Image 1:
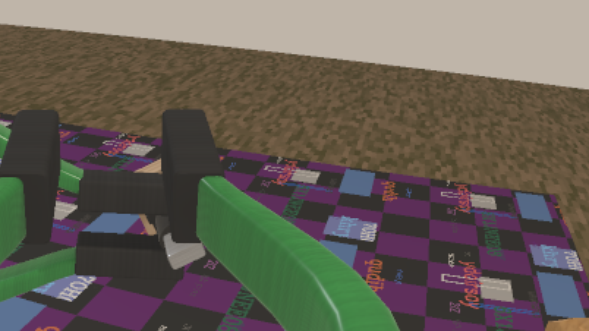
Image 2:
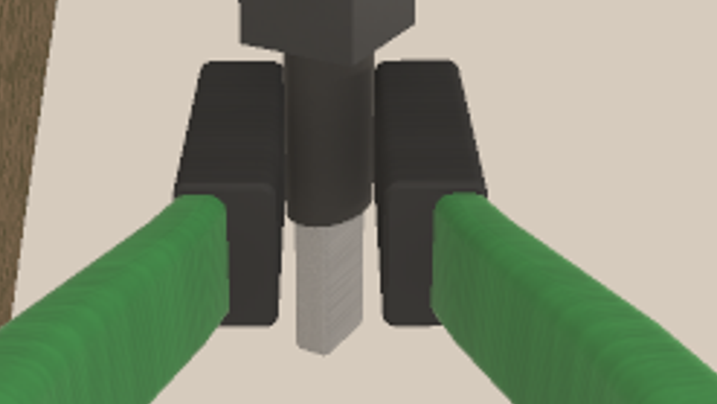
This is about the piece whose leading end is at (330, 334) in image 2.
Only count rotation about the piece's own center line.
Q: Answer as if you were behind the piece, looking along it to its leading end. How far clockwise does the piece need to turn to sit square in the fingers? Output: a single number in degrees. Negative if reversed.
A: -29.6

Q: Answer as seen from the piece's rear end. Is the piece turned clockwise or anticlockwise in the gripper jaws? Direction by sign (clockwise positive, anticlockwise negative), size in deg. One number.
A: +29.6

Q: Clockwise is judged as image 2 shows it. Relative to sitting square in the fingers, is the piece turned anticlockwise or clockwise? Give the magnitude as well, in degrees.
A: clockwise, 29.6 degrees

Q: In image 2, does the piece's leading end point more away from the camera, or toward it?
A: away

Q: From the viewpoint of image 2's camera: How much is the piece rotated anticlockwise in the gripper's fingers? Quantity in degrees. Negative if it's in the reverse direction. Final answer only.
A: -29.6
